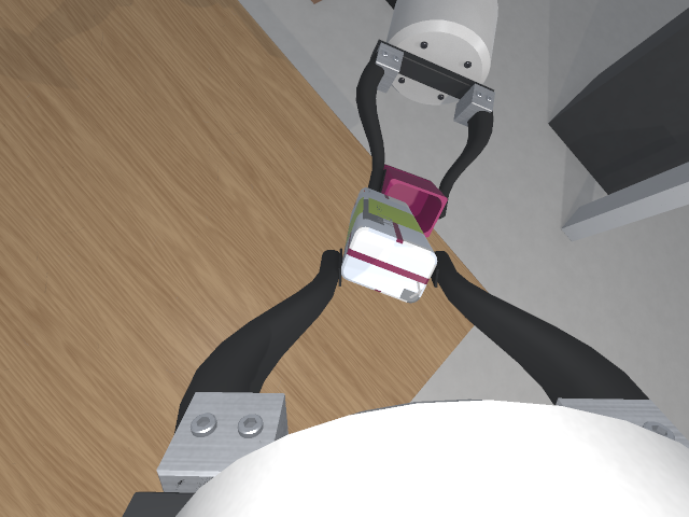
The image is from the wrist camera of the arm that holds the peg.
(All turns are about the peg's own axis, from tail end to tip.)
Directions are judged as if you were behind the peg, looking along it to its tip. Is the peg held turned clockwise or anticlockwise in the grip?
clockwise
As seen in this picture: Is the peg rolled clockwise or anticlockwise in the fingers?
clockwise
